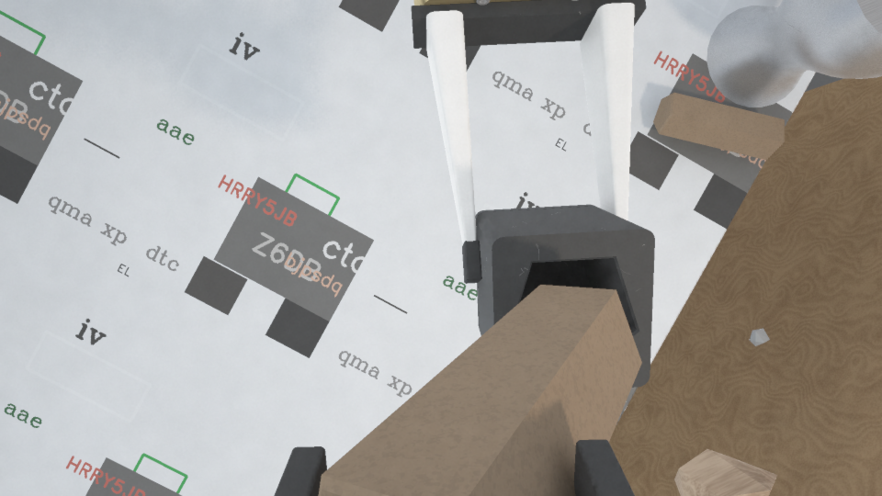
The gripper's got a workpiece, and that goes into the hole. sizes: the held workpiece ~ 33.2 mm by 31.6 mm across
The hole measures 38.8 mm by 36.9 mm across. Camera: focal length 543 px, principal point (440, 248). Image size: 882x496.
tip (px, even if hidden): (579, 334)
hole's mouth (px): (573, 314)
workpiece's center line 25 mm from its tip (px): (551, 372)
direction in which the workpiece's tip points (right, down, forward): [0.48, -0.23, 0.85]
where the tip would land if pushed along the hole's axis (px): (568, 320)
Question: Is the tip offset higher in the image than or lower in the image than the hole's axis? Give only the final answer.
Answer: lower
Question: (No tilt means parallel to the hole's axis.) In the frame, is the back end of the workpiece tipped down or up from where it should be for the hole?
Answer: down
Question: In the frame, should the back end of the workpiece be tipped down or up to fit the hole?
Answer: up
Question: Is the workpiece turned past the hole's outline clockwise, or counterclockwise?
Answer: counterclockwise
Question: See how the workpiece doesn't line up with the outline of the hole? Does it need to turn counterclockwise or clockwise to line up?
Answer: clockwise
